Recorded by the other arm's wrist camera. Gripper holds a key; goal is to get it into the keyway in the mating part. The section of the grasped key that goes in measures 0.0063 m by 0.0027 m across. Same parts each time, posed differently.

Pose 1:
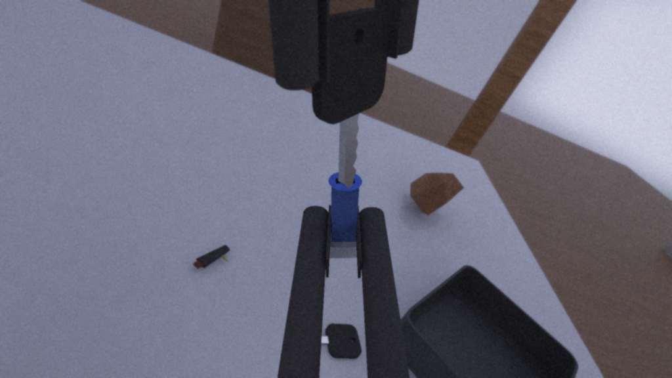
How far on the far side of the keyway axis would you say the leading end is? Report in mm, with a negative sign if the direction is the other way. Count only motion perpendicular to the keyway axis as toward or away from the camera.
-5.1
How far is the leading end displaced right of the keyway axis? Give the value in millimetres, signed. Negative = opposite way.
0.8
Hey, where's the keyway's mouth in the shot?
(345, 180)
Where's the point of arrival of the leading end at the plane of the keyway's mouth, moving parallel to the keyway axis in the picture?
(347, 189)
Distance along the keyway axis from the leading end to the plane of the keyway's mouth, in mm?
1.7 mm

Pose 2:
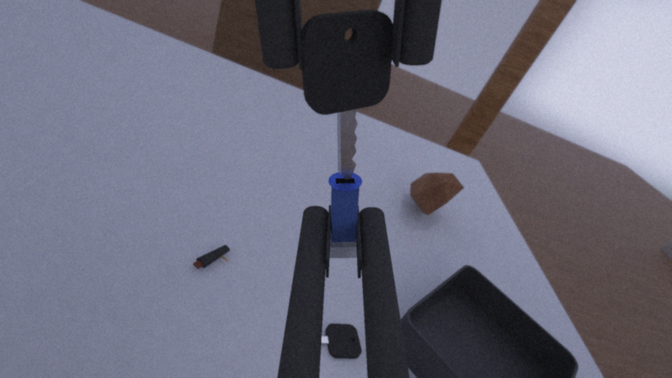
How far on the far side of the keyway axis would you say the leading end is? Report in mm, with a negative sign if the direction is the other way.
2.2
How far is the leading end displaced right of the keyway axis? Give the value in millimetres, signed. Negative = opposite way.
0.6
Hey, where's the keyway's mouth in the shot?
(345, 180)
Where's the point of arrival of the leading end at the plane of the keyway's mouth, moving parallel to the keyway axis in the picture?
(347, 177)
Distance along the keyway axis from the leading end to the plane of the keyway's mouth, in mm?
0.2 mm

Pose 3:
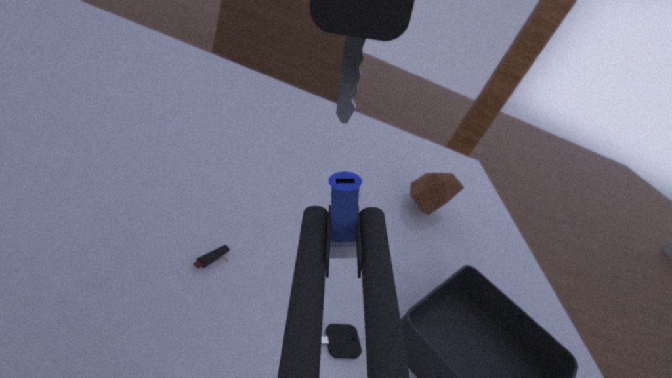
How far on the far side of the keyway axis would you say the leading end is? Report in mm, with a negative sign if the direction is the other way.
3.1
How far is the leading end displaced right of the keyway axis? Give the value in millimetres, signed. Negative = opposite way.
-1.0
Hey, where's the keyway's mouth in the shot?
(345, 180)
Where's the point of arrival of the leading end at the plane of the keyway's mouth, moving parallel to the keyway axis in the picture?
(342, 175)
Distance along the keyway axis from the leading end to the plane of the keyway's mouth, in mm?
21.8 mm

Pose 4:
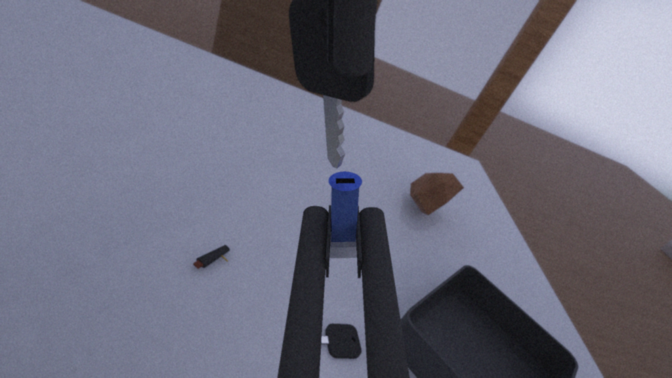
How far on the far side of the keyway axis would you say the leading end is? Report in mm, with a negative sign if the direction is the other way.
3.1
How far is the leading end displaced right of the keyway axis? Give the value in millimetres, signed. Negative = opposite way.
-3.1
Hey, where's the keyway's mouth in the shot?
(345, 180)
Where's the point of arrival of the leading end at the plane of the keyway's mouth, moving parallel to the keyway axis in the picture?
(336, 175)
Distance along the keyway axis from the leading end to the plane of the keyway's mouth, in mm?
4.3 mm

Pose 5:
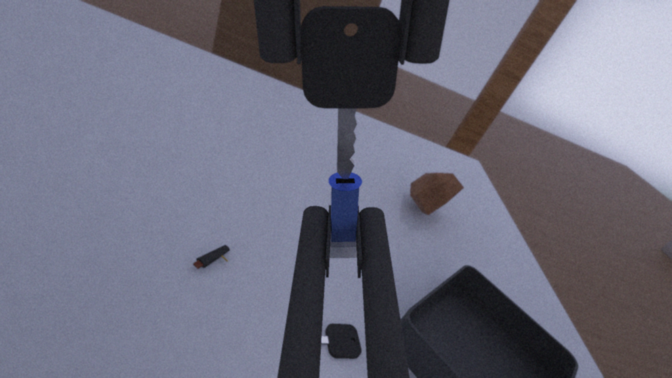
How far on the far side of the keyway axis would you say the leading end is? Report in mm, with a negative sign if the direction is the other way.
0.0
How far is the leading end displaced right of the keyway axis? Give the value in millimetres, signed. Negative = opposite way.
0.0
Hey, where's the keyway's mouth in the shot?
(345, 180)
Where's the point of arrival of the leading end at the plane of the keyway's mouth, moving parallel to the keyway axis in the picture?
(345, 180)
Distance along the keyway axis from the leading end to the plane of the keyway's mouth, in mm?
1.9 mm

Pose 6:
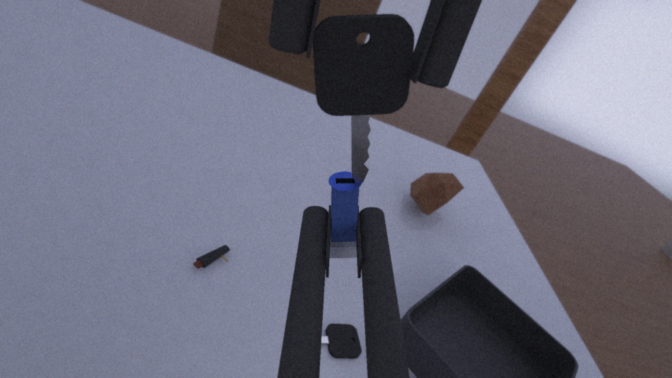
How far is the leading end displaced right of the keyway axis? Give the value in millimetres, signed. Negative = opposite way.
5.3
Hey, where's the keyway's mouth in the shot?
(345, 180)
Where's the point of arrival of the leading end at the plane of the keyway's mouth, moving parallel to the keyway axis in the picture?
(360, 181)
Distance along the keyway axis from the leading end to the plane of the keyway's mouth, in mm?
0.2 mm

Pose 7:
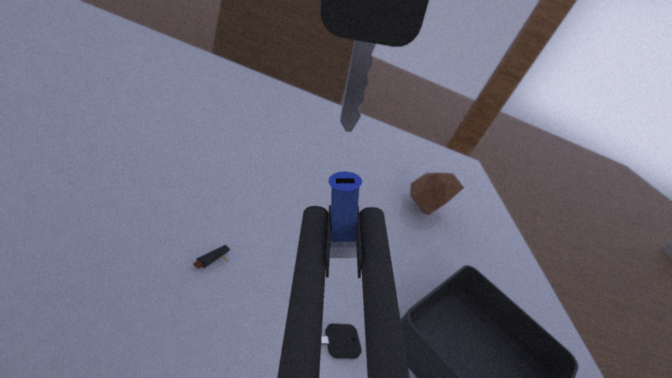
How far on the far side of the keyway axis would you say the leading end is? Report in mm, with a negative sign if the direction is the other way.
-2.3
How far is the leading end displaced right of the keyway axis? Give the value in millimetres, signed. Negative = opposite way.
0.3
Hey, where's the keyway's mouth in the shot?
(345, 180)
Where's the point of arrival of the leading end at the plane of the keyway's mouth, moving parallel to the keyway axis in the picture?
(345, 184)
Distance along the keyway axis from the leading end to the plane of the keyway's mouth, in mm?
21.6 mm

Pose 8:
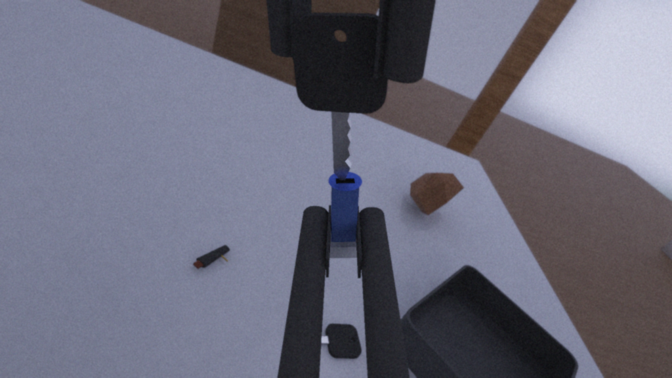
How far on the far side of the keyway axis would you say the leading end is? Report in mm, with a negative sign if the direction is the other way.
1.5
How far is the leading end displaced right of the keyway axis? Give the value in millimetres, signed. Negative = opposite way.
-0.8
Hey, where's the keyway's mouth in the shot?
(345, 180)
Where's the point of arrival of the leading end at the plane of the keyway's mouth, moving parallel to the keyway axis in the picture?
(343, 178)
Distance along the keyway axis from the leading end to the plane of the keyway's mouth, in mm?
0.2 mm
